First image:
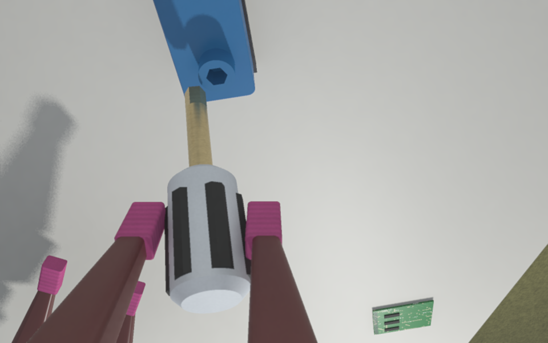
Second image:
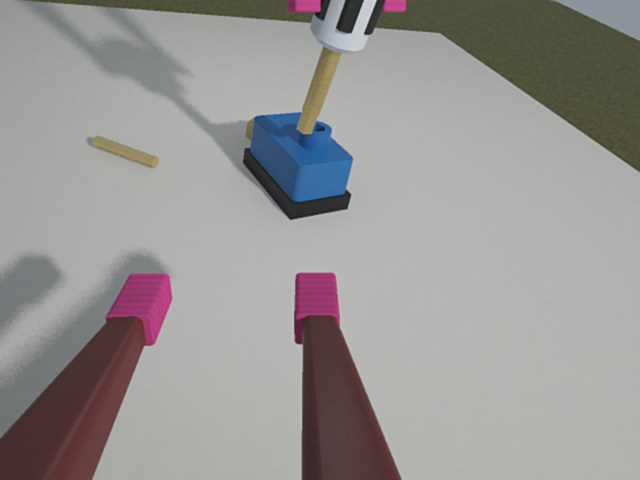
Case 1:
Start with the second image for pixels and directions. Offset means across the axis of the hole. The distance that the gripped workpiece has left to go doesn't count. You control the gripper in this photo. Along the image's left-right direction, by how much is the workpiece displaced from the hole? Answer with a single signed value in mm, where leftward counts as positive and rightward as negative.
+5.6 mm
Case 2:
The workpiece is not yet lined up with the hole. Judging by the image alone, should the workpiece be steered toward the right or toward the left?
Toward the right
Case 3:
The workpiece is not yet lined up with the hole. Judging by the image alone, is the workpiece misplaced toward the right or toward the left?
Toward the left
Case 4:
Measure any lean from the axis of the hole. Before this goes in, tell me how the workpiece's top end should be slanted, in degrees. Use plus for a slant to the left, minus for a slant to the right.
+8°
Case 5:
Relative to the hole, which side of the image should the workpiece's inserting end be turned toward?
Right
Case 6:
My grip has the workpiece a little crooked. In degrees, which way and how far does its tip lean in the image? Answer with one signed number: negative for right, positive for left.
8°
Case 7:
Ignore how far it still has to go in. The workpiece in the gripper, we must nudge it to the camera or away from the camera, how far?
Away from the camera, 9.2 mm.
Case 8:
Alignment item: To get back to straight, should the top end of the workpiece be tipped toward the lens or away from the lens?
The top end should be tipped 6° away from the lens.
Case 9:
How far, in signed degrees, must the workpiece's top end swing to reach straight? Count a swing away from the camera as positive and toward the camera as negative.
+6°
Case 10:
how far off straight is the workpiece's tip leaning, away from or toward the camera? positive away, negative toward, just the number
+6°
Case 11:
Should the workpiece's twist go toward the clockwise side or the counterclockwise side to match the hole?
counterclockwise
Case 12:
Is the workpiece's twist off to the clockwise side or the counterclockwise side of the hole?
clockwise
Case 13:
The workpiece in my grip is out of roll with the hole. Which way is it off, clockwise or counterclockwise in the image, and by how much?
Clockwise, by 8°.
